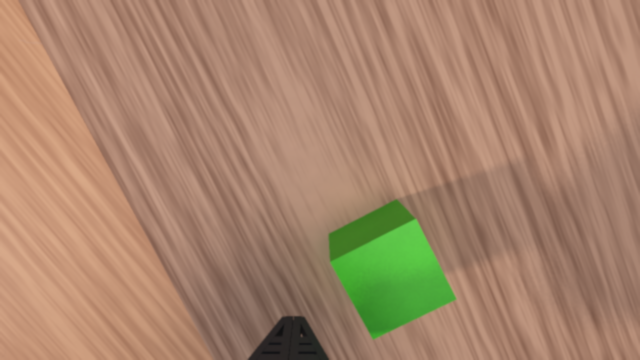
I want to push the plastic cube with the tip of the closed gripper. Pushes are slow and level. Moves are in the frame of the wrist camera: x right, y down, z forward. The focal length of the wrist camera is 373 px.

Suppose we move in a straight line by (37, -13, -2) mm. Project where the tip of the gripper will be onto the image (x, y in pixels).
(400, 286)

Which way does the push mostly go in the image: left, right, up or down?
right

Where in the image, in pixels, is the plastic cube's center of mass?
(385, 263)

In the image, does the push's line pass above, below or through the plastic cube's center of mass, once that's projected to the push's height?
Below it

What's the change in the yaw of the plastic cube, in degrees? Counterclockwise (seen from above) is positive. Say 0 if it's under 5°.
39
